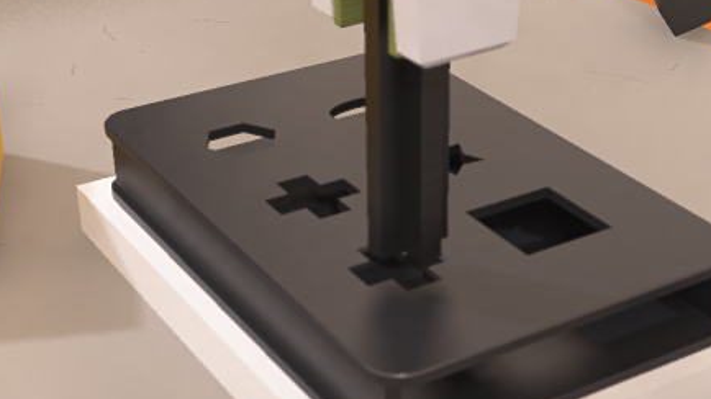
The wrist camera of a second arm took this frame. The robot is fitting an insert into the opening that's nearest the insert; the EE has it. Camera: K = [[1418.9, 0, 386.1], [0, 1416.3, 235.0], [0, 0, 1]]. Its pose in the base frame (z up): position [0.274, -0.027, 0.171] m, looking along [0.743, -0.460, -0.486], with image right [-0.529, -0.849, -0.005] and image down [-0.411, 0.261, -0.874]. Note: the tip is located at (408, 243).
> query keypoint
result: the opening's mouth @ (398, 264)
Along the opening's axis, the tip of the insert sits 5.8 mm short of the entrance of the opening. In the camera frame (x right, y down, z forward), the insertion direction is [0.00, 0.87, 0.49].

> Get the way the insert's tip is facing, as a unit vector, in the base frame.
[-0.01, 0.00, -1.00]
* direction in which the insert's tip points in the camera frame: [0.01, 0.88, 0.48]
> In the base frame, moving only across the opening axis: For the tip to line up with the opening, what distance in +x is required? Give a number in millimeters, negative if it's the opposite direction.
3
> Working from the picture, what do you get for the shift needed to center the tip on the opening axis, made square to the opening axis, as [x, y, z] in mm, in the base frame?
[3.3, -0.2, 0.0]
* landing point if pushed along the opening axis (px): (408, 272)
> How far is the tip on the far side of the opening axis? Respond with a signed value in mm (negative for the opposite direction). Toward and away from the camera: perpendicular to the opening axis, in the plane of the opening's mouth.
-3
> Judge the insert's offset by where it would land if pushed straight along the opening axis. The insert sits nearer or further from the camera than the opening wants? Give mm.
Nearer, 3 mm.
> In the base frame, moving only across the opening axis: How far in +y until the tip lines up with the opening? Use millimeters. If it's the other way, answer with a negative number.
0
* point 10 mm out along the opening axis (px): (398, 213)
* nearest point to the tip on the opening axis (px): (398, 234)
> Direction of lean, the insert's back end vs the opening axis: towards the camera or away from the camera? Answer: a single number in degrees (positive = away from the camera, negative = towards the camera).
0
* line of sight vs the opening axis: 60°
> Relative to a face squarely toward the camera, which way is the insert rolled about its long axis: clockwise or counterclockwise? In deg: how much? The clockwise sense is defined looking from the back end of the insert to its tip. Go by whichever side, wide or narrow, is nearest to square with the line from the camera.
counterclockwise, 34°
